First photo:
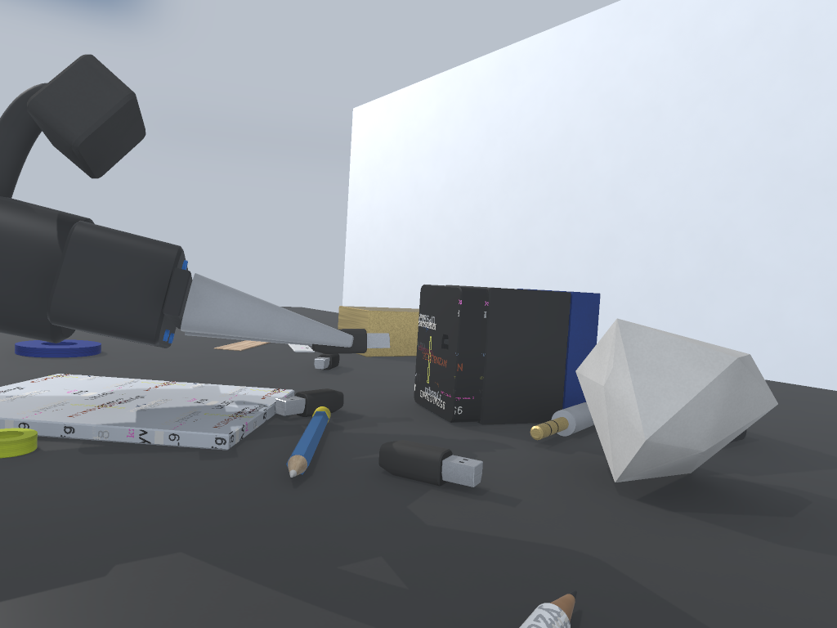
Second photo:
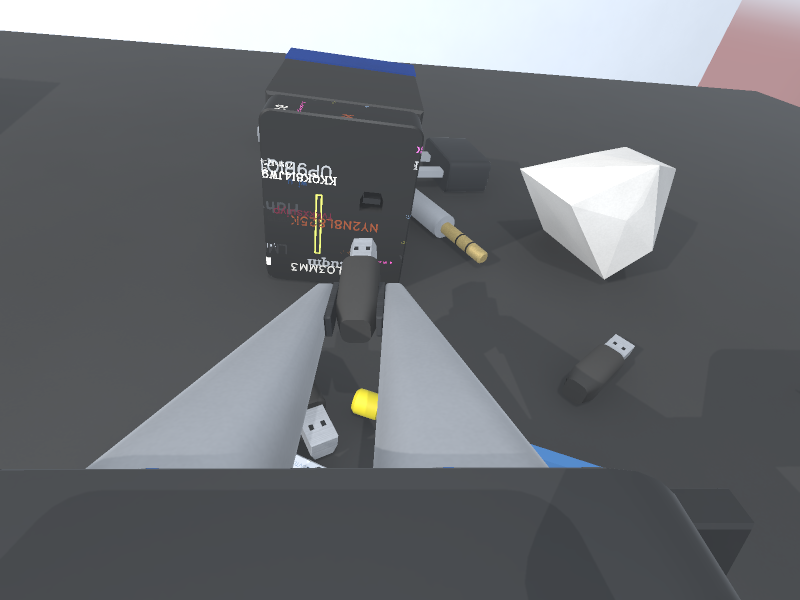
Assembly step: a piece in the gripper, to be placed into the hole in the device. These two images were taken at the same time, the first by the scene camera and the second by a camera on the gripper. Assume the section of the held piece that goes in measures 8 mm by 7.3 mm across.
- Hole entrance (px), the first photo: (445,342)
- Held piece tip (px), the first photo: (387,340)
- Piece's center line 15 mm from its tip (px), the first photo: (358,341)
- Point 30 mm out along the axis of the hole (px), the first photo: (390,340)
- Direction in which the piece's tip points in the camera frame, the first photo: [0.94, 0.00, 0.34]
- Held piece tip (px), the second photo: (363,247)
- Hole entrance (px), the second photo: (371,202)
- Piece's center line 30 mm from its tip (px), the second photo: (357,312)
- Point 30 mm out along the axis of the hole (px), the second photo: (371,247)
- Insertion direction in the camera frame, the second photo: [-0.04, -0.64, 0.77]
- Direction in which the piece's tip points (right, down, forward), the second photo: [0.00, -0.66, 0.75]
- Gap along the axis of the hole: 30.5 mm
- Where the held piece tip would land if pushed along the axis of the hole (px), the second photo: (365,201)
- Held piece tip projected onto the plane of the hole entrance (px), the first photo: (443,341)
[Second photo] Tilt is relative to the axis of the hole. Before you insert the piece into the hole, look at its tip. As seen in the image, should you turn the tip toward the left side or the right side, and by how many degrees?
The left side, 2 degrees
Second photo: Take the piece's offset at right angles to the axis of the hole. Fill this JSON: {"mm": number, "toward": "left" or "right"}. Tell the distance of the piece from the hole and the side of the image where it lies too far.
{"mm": 2.2, "toward": "left"}
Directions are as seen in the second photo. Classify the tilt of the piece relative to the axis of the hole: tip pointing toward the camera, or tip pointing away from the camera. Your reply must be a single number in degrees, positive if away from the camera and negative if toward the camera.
-2
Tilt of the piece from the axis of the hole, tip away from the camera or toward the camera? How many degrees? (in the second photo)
Toward, 2°
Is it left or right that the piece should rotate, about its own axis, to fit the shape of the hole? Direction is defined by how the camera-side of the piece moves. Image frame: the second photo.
Right
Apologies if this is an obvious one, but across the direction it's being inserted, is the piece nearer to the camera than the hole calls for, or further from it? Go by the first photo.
further
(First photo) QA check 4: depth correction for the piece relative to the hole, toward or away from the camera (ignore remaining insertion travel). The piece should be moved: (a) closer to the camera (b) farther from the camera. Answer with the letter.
a
